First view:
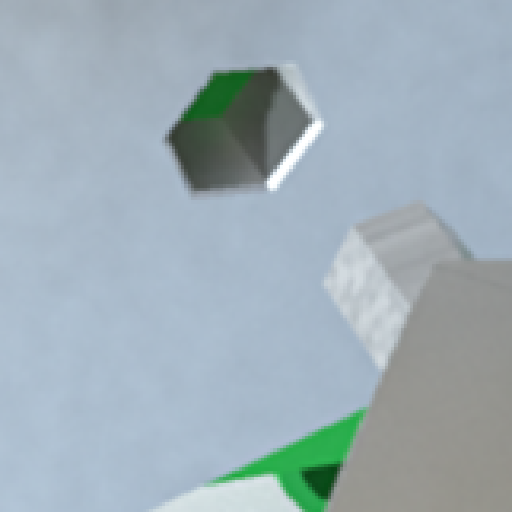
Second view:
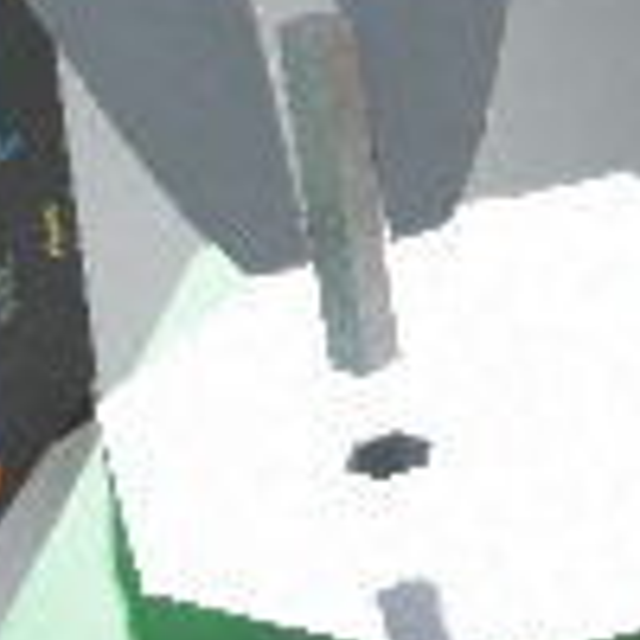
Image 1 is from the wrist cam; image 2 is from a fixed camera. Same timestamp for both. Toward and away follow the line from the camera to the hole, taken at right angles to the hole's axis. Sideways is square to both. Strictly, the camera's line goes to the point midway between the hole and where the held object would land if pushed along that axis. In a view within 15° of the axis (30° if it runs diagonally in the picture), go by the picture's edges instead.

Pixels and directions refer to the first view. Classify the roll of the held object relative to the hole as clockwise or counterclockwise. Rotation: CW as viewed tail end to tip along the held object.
counterclockwise
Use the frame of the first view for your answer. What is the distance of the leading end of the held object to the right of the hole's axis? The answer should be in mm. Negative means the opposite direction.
2.6
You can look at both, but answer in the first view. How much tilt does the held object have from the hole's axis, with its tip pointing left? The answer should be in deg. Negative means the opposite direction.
-1
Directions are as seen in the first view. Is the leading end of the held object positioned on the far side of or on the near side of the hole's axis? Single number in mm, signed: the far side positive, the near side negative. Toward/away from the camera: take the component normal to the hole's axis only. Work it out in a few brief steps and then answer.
The first view: tip at (390, 258), hole at (244, 132)
The second view: tip at (364, 357), hole at (388, 454)
Let g be the gap along the axis, d the offset away from the first view's camera, and s the offset to the right in the first view
s ≈ 2.6 mm
In the first view it looks 10.9 mm out along the axis: 0.68 g + 0.73 d - 0.01 s = 10.9
In the second view it looks 9.9 mm out along the axis: 0.88 g - 0.2 d - 0.44 s = 9.9
Solving: g = 13.2 mm, d = 2.7 mm
So: 2.7
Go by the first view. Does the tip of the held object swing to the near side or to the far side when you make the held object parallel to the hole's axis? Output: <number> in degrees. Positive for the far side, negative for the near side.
2
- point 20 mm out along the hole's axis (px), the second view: (369, 279)
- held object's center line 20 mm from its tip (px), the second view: (337, 179)
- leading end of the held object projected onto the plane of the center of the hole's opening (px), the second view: (377, 473)
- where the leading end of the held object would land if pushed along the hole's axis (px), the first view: (297, 132)
